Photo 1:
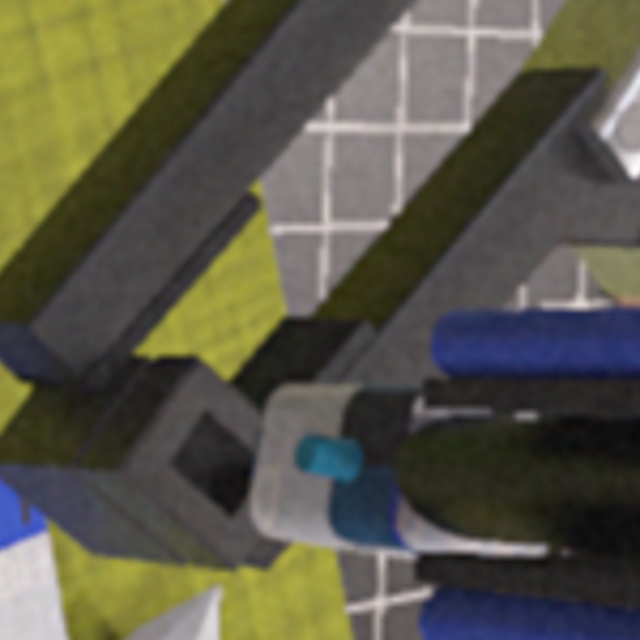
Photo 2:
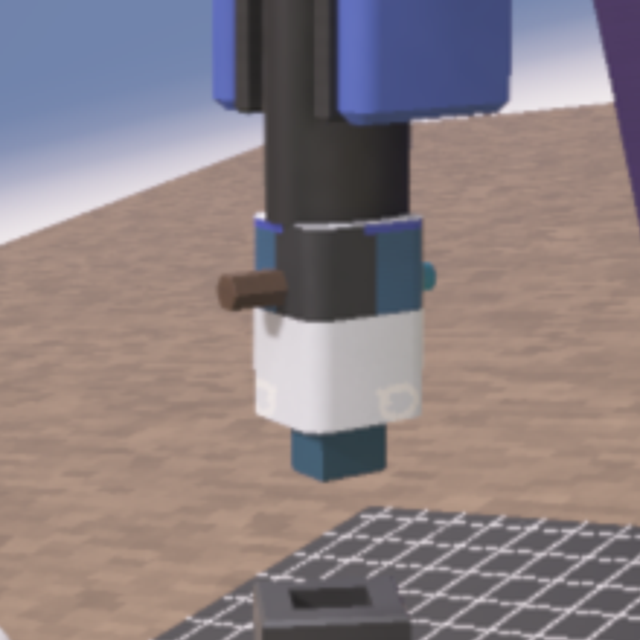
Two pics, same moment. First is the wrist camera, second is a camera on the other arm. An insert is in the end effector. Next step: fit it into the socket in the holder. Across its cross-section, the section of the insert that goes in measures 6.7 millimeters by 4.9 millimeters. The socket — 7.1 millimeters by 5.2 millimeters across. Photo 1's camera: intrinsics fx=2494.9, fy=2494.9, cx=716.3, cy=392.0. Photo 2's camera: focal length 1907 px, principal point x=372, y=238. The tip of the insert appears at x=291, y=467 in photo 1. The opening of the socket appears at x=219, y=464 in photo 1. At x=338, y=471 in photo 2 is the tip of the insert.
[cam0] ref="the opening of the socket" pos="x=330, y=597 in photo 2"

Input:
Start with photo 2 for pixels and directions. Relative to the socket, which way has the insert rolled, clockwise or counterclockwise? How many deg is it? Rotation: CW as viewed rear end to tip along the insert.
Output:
Counterclockwise, 27.7 degrees

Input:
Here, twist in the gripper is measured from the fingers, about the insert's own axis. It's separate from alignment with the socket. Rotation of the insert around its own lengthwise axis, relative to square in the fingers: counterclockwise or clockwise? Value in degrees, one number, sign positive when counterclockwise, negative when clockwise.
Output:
-7.7

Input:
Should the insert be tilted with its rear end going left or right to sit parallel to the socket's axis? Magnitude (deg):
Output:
0.0 degrees

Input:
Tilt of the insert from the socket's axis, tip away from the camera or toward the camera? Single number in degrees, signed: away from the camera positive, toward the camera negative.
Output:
0.0

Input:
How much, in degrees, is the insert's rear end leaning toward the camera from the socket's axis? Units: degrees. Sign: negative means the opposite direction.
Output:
0.0
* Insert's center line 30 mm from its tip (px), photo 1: x=553, y=483
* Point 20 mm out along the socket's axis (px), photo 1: x=371, y=473
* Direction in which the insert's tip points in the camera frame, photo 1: [-0.67, -0.01, 0.74]
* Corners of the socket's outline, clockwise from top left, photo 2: x=288, y=589, x=366, y=586, x=373, y=606, x=293, y=609
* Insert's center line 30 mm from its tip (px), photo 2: x=338, y=129
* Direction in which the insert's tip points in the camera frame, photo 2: [0.00, 0.99, 0.15]
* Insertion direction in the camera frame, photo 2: [0.00, 0.99, 0.15]
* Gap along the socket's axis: 11.4 mm
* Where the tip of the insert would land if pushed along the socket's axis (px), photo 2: x=338, y=595
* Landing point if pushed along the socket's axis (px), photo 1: x=208, y=462

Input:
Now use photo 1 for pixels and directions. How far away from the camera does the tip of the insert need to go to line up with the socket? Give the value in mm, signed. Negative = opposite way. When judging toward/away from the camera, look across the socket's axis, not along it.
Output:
0.9

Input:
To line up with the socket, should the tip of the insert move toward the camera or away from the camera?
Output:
Away
